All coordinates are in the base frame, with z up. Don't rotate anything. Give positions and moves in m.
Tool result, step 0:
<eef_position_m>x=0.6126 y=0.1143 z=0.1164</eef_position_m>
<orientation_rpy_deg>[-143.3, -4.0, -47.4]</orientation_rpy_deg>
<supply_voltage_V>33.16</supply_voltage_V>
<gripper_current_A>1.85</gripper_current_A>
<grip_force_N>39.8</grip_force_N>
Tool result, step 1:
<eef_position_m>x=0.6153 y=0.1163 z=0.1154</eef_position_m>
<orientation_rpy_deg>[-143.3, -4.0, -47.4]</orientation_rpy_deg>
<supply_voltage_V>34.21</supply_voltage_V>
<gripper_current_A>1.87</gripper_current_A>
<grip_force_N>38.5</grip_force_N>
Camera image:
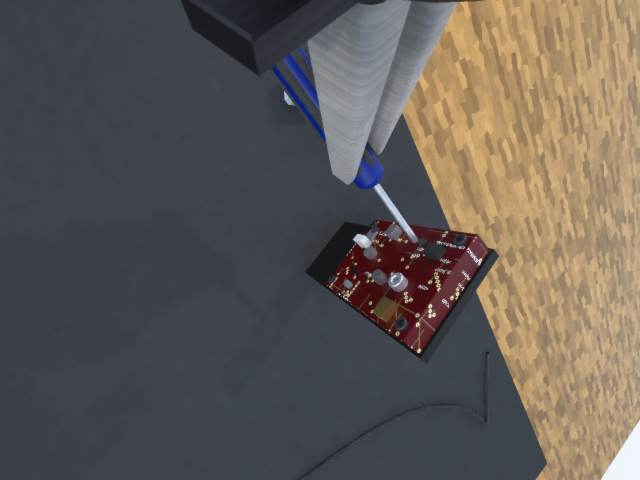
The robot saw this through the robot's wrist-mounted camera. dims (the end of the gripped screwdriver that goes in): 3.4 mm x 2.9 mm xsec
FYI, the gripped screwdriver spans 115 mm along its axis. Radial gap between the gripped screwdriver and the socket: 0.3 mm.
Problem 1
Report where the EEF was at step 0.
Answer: x=0.6126 y=0.1143 z=0.1164
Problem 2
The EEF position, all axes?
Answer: x=0.6153 y=0.1163 z=0.1154
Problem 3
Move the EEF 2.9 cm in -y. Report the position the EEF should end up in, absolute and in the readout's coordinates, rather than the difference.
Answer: x=0.6153 y=0.0873 z=0.1154
